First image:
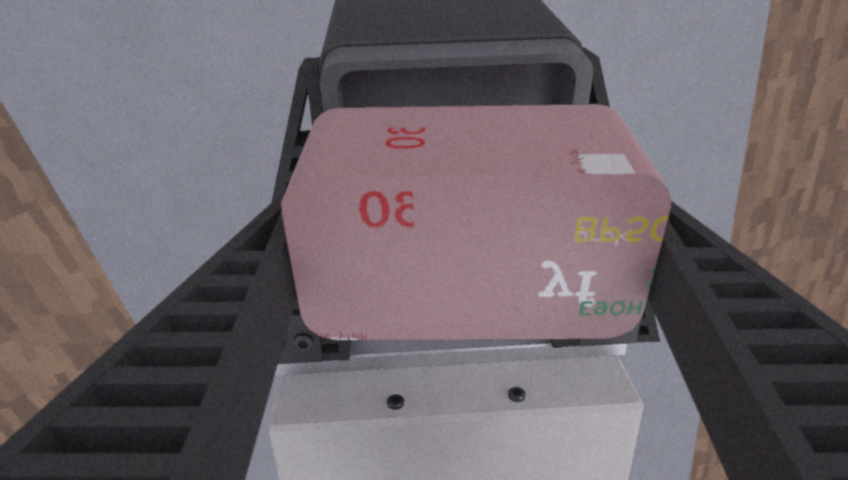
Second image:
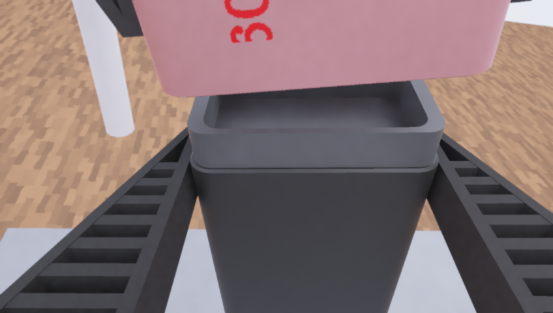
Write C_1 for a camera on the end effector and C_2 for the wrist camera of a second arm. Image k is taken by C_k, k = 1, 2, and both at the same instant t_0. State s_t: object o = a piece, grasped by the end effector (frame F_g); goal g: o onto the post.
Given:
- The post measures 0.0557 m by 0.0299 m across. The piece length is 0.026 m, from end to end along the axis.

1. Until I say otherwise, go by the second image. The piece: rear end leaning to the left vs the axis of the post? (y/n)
yes
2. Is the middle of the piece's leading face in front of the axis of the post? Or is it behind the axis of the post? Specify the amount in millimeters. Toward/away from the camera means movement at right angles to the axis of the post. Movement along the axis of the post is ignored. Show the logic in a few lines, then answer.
The second image: leading end at (317, 46), post at (312, 94)
The first image: leading end at (465, 184), post at (457, 127)
Let g be the gap along the axis, d the offset away from the second image's camera, and s the offset to the right in the second image
s ≈ 0.6 mm
In the second image it looks 9.7 mm out along the axis: 0.85 g + 0.53 d = 9.7
In the first image it looks 11.2 mm out along the axis: 0.42 g - 0.86 d + 0.29 s = 11.2
Solving: g = 14.9 mm, d = -5.6 mm
So: in front, 5.6 mm
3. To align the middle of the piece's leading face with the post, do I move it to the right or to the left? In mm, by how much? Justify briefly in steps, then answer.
Leading end at (317, 46), post at (312, 94)
Gap along the axis ≈ 14.8 mm
Pushed straight on, it lands at (314, 108)
Its miss has a component of 2.4 px to the right
Scale that way ≈ 4.33 px/mm
Offset = 2.4 / 4.33 = 0.6 mm
So: left, 0.6 mm
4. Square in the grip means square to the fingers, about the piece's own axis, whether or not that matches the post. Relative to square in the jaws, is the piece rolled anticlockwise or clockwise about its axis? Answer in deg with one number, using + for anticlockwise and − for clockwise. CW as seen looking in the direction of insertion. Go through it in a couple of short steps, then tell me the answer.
Across its leading end, its midline runs from (175, 58) to (468, 33)
Square in the fingers, that would run from (175, 58) to (468, 33)
So it's rolled about 0°
So: 0
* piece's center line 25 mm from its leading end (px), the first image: (472, 260)
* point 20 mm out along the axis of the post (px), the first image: (468, 172)
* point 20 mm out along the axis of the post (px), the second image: (315, 10)
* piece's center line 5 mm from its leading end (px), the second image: (316, 21)
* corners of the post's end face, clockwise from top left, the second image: (205, 66), (414, 63), (451, 132), (183, 134)
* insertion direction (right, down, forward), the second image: [0.02, 0.76, 0.65]
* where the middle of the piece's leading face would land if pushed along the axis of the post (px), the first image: (457, 151)
